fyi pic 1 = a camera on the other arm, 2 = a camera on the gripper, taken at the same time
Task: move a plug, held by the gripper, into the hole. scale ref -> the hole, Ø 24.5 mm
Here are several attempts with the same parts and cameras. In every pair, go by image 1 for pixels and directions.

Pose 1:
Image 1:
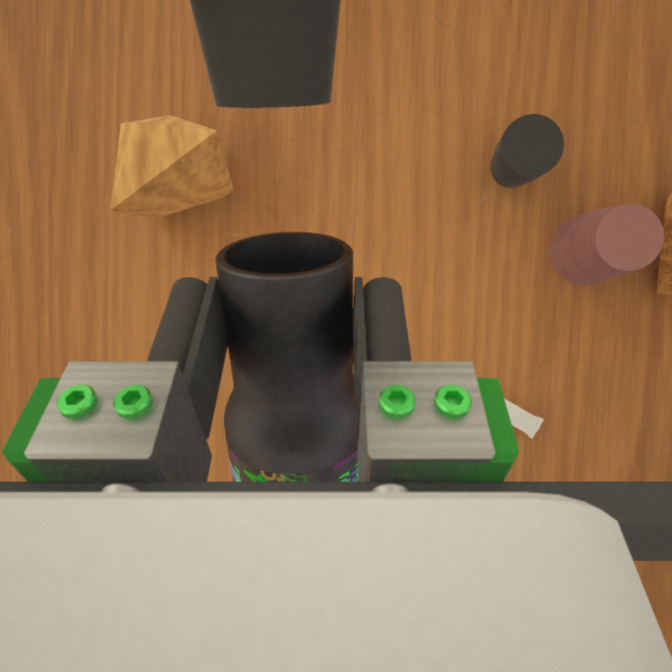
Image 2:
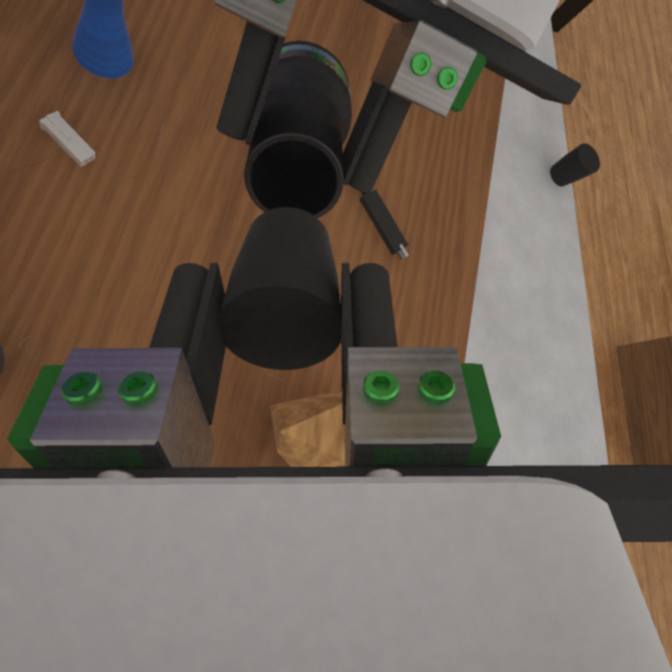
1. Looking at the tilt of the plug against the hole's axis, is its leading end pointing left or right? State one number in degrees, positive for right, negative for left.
0
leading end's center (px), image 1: (273, 103)

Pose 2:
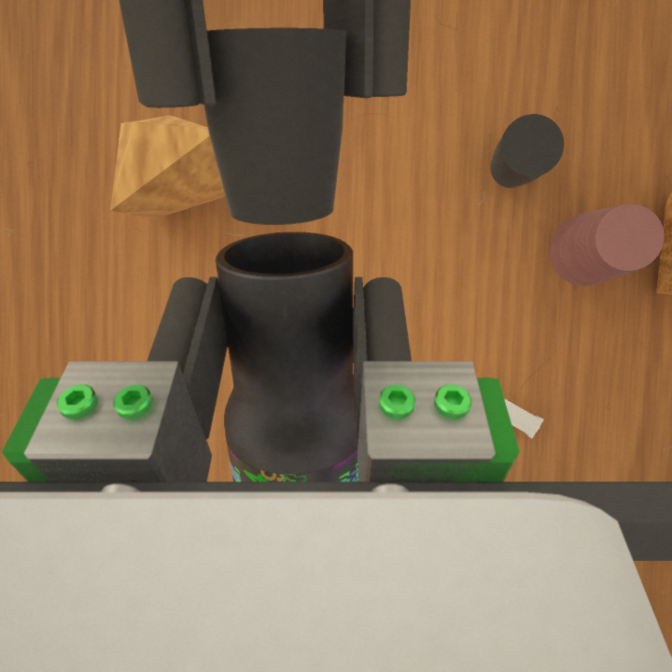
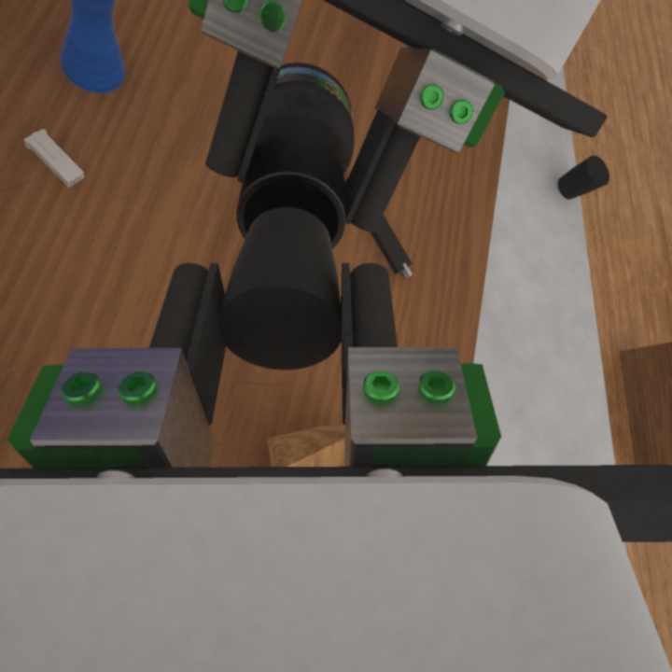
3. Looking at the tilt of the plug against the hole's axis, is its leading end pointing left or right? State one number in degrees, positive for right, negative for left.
0
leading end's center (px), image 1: (282, 210)

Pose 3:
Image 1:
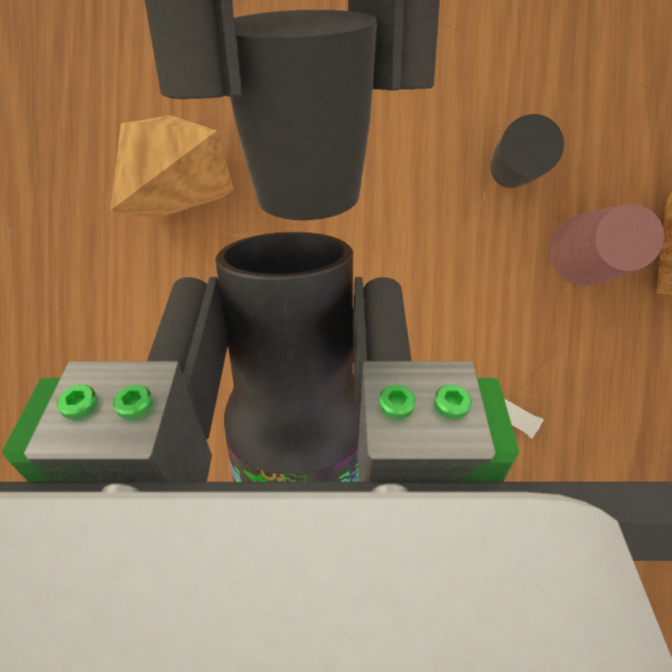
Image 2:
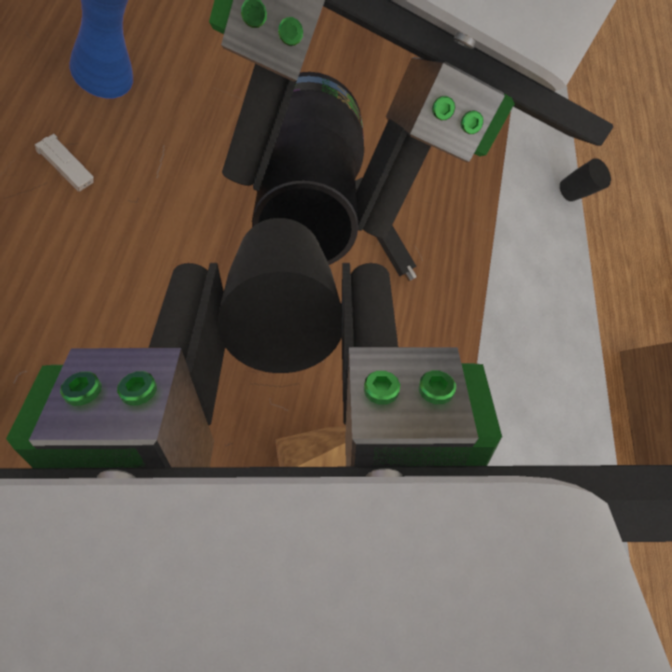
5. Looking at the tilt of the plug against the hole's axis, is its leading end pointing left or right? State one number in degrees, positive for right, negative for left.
2
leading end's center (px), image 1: (308, 196)

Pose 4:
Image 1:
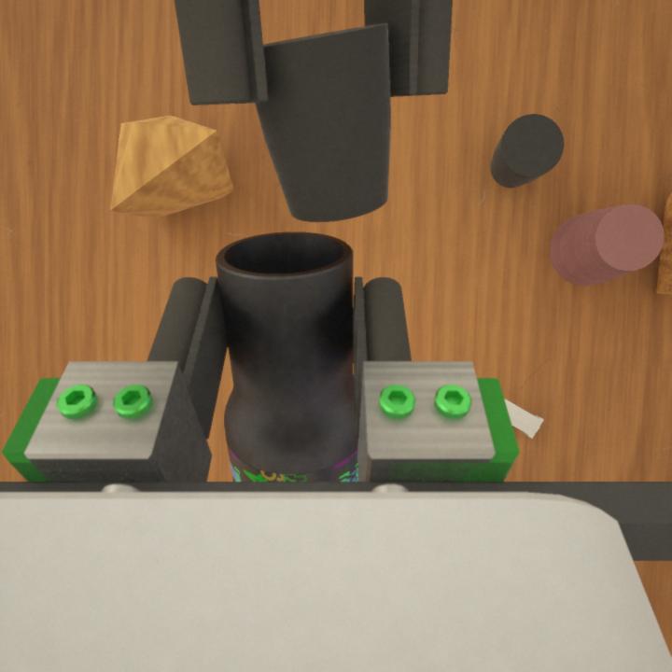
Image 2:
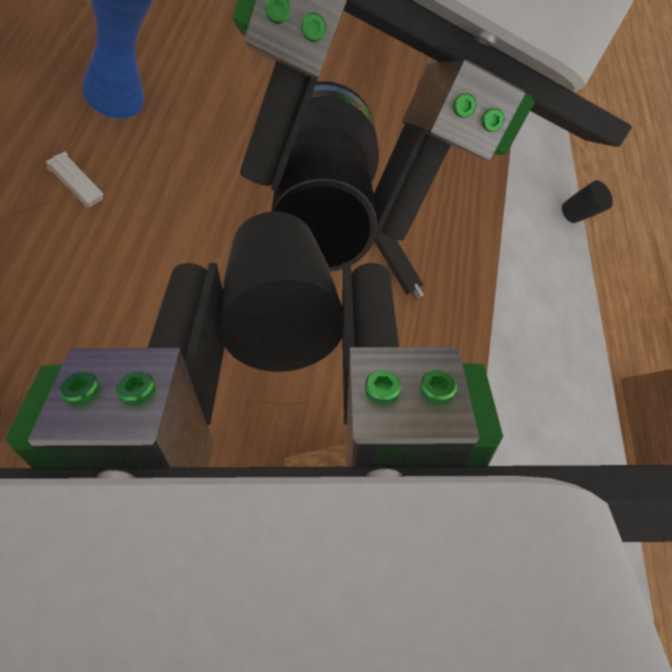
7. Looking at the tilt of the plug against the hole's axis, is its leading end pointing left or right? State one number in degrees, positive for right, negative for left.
8
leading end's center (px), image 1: (338, 203)
